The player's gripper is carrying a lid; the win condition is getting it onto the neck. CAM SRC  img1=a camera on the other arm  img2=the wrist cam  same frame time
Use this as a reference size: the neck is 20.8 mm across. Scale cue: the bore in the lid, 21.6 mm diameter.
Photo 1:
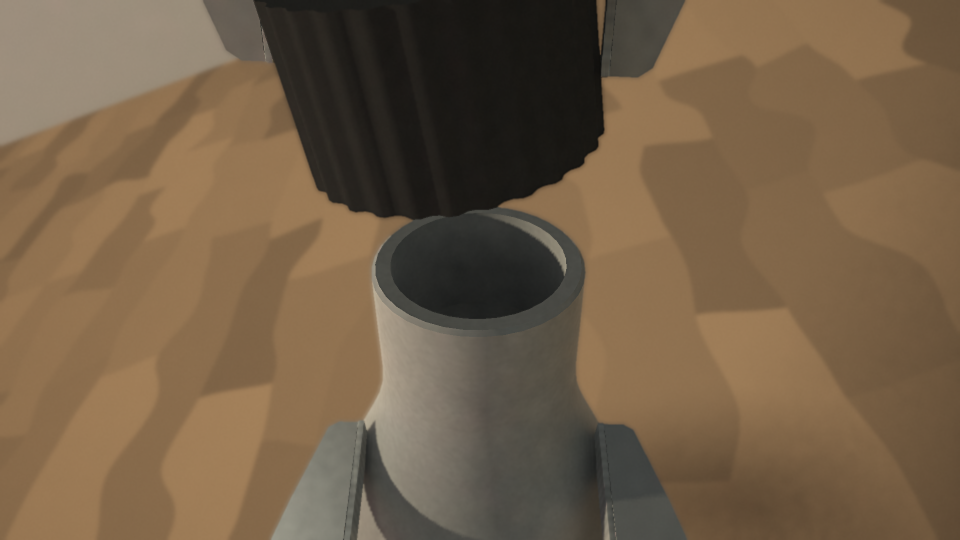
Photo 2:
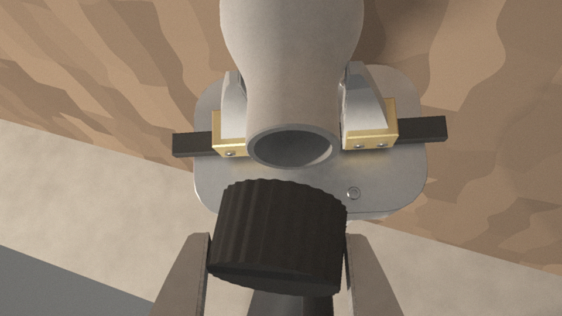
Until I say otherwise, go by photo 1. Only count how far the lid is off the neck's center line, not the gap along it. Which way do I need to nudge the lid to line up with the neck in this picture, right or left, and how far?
Right, 1.8 mm

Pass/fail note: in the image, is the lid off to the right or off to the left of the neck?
Off to the left

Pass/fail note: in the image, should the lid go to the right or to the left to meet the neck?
To the right

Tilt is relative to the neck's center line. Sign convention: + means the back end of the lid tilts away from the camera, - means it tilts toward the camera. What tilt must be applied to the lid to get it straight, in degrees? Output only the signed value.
-1.6

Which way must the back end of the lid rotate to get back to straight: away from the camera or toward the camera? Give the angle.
Toward the camera, 1.6°

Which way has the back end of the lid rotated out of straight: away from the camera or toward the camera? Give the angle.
Away from the camera, 1.6°

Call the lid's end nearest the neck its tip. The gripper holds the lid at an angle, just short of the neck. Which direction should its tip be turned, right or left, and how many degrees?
Left, 8.5 degrees

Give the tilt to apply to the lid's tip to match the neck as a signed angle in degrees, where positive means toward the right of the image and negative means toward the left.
-8.5°

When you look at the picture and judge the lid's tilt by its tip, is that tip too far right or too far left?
The tip is too far right.
